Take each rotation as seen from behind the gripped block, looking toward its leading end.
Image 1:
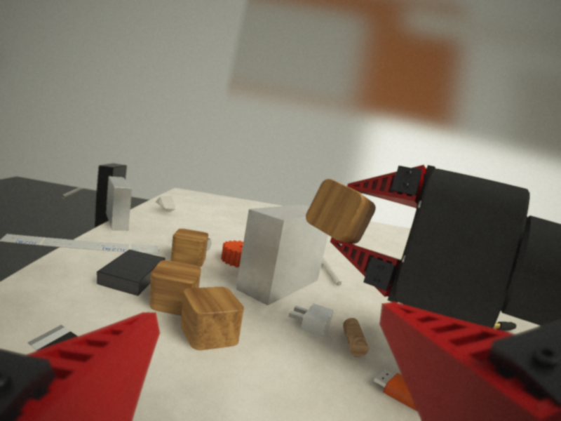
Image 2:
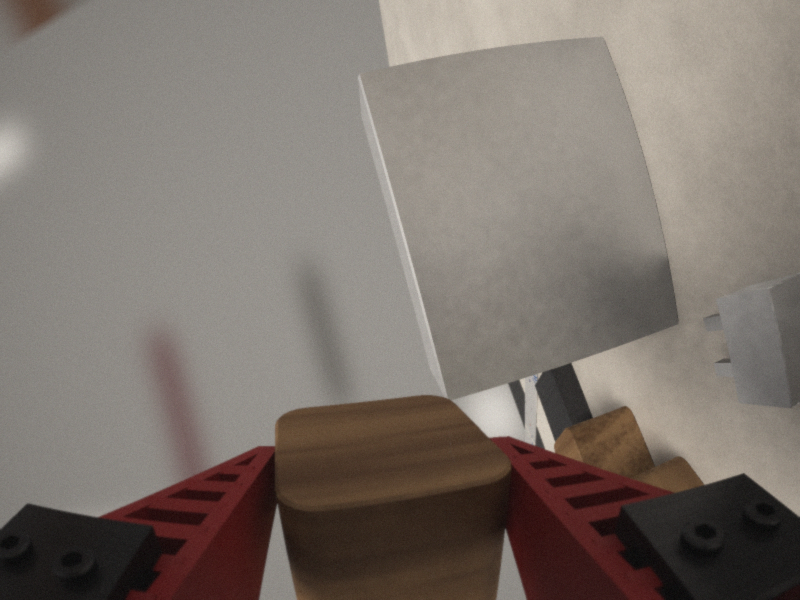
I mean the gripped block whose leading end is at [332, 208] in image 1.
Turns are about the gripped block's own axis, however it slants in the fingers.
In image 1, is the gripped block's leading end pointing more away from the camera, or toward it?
toward
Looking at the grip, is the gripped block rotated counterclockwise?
yes
